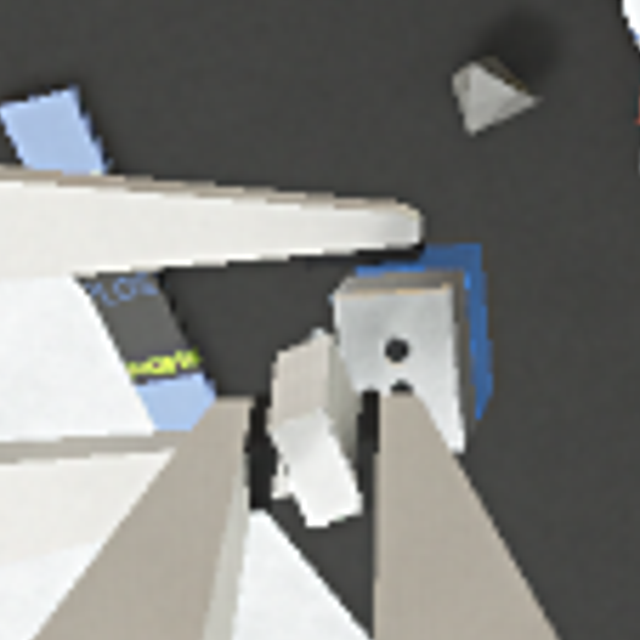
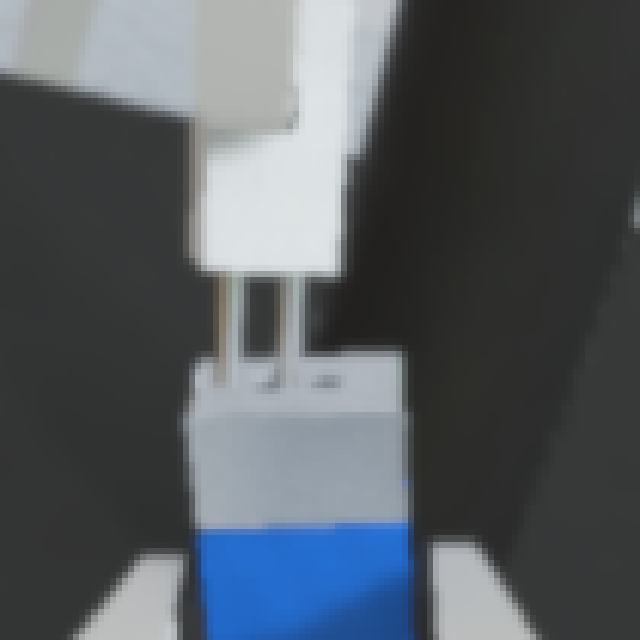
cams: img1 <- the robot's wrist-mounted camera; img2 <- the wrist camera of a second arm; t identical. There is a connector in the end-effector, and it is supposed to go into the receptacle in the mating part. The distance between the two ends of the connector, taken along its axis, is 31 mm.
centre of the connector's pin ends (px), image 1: (327, 357)
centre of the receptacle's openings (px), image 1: (399, 373)
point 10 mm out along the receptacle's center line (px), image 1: (383, 397)
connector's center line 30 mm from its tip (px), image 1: (318, 466)
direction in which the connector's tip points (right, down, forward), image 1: [-0.01, -0.46, 0.89]
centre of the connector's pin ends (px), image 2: (257, 384)
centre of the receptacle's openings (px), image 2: (296, 382)
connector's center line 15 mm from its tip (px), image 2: (265, 200)
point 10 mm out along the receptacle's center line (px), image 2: (288, 270)
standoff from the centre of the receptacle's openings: 2.7 mm
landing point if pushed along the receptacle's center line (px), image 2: (260, 415)
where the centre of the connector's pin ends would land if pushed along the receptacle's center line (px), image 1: (332, 351)
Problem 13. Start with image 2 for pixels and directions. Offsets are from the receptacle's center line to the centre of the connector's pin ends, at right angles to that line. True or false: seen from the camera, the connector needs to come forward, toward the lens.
False
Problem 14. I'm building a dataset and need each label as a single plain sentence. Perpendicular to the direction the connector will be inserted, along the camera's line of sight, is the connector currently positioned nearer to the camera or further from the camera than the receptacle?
It is positioned nearer to the camera.
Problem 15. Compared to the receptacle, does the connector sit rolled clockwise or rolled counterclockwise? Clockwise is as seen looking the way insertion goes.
counterclockwise
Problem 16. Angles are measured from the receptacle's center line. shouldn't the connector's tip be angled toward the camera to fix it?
no
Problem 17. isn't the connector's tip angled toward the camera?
yes
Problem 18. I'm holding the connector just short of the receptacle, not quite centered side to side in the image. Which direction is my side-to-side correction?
Rightward.
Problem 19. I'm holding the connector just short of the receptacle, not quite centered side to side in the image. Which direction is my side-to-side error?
Leftward.
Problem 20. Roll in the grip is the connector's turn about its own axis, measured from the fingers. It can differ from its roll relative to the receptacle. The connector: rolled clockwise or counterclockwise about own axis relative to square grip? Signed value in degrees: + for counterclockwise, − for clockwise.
20
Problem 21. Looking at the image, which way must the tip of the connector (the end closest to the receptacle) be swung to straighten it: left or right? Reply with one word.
right
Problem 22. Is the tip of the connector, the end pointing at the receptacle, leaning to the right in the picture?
No
